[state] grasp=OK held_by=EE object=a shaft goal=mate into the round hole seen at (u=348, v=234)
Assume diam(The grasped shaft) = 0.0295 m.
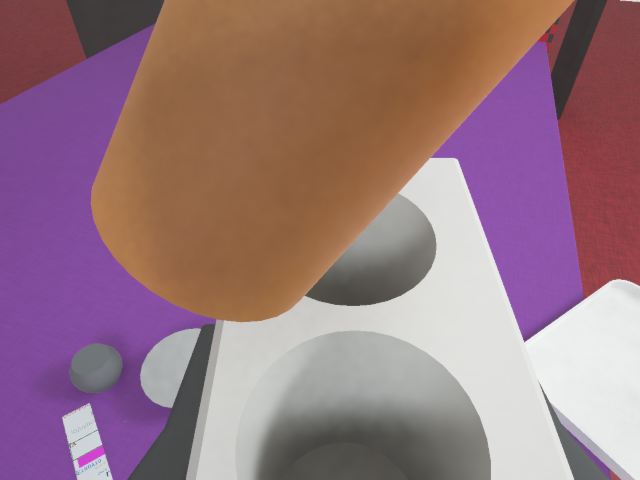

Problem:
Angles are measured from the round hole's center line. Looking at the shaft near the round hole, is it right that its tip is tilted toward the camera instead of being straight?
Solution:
Yes

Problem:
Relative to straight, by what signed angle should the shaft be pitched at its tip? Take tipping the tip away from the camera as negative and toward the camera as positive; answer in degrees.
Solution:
-4°

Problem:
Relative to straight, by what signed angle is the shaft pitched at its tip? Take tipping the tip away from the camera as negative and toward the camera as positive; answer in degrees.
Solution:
+4°

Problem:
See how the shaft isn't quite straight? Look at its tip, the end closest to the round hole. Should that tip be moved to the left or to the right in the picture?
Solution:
Right

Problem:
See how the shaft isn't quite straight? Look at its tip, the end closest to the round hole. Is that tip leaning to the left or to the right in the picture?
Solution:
Left

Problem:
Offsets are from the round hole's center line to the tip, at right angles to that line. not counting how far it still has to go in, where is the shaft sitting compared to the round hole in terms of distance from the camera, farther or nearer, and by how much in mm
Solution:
nearer, 16.6 mm

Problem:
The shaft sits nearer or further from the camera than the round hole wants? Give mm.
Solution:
Nearer, 16.6 mm.

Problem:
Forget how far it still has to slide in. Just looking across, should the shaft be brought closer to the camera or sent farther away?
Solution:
farther away

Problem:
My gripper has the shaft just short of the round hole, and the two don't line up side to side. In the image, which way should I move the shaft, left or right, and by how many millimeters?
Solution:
Right, 20.5 mm
